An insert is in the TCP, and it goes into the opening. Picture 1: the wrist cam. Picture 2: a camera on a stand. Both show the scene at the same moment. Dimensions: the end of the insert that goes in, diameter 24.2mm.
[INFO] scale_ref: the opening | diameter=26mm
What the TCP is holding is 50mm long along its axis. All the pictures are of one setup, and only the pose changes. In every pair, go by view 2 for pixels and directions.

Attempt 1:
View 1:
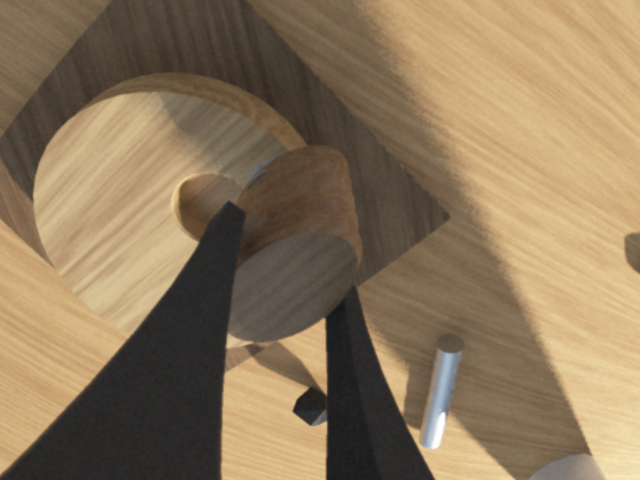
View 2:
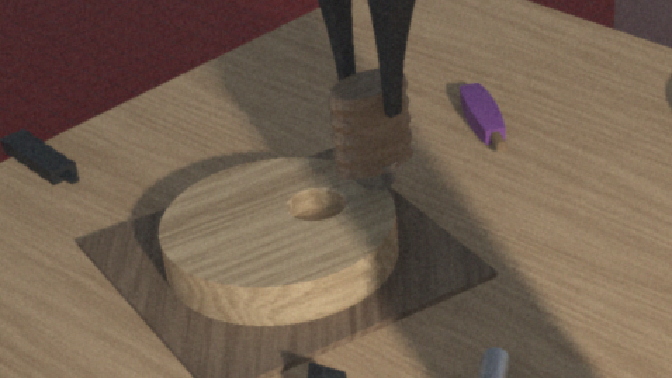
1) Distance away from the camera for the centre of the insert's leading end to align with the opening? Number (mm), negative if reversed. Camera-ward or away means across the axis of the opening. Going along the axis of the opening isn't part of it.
-6
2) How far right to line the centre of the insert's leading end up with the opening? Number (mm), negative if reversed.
-28
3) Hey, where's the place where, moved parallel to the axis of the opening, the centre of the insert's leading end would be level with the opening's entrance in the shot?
[377, 190]

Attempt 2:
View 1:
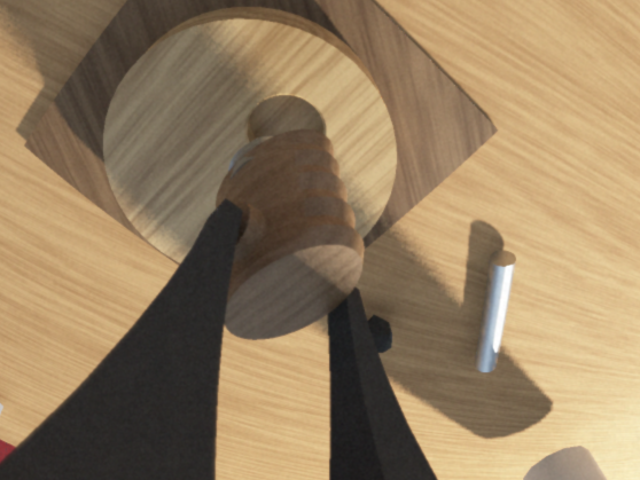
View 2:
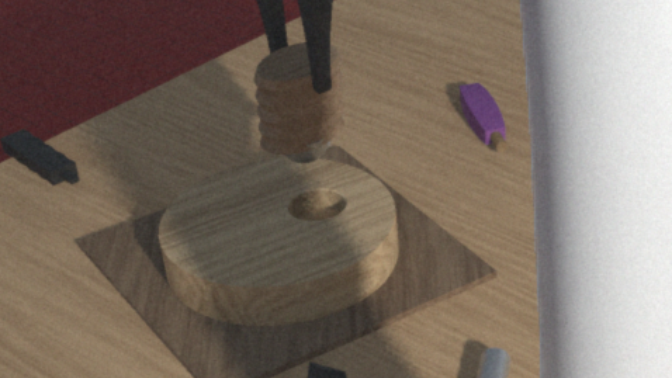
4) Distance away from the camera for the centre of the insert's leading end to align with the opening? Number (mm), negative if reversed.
-4
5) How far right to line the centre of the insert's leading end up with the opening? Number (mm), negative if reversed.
3
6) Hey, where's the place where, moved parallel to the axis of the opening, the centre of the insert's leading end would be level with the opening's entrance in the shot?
[310, 199]

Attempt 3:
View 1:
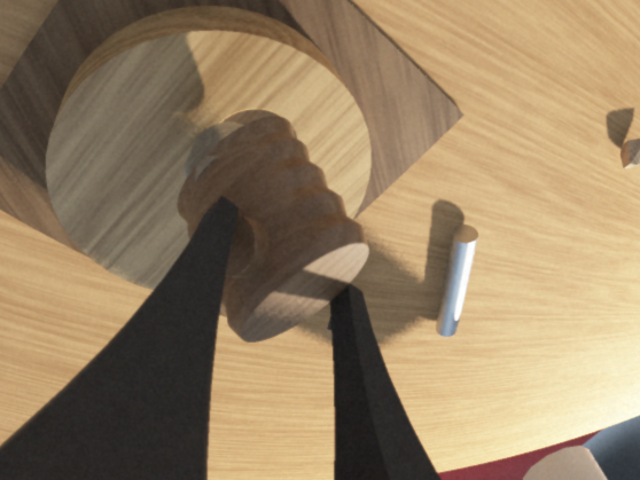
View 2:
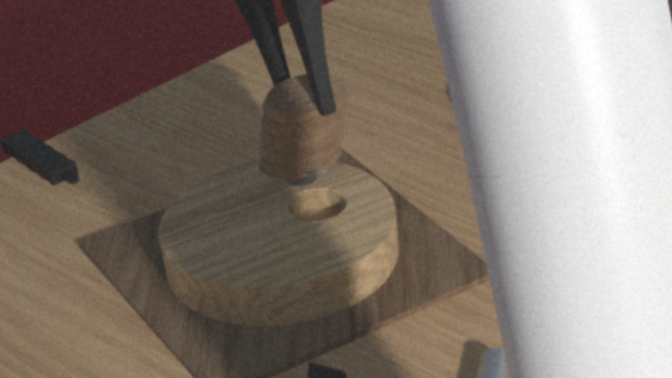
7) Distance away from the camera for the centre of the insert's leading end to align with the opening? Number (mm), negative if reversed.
-12
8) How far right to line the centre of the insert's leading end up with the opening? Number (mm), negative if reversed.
6
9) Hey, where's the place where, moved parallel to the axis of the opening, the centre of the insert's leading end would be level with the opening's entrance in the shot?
[301, 191]
